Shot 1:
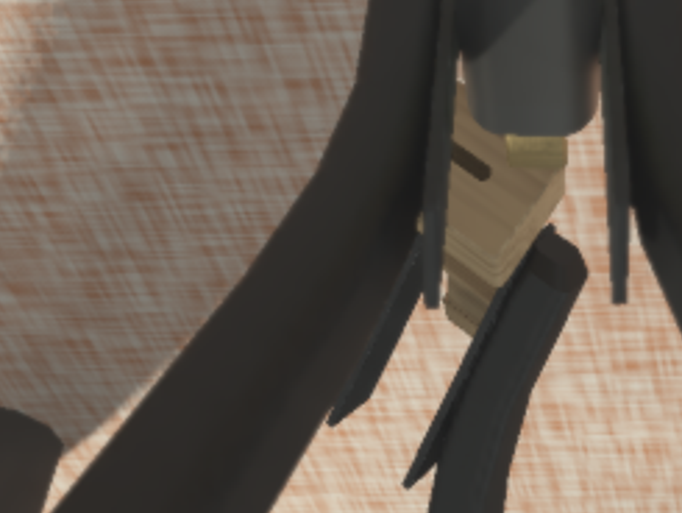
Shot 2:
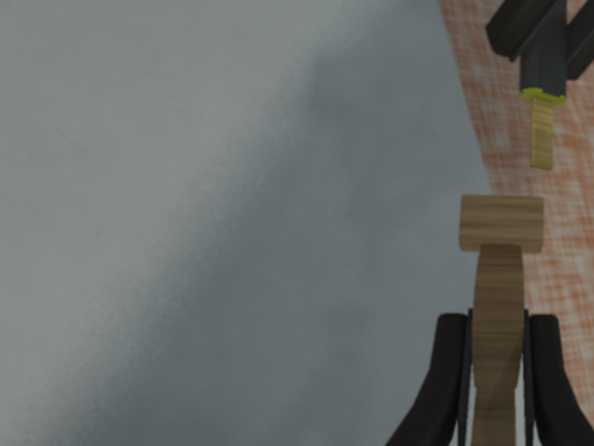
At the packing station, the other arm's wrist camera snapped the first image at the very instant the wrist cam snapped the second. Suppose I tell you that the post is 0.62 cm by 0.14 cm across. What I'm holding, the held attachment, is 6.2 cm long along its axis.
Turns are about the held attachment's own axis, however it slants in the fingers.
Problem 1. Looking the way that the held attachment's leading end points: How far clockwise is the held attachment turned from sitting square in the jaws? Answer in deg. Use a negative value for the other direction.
0
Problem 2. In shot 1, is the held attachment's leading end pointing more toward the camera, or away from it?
toward
